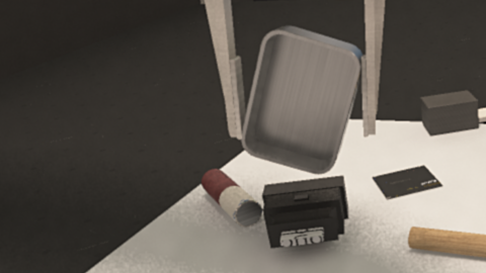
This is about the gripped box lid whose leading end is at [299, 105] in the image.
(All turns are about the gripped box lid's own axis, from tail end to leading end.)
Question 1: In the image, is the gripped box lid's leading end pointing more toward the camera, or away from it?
toward
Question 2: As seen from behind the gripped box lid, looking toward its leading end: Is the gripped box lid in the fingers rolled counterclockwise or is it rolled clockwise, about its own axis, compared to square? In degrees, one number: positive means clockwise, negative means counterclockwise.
-17
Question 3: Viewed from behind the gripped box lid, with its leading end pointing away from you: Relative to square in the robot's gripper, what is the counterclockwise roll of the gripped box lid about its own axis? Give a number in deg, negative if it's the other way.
17
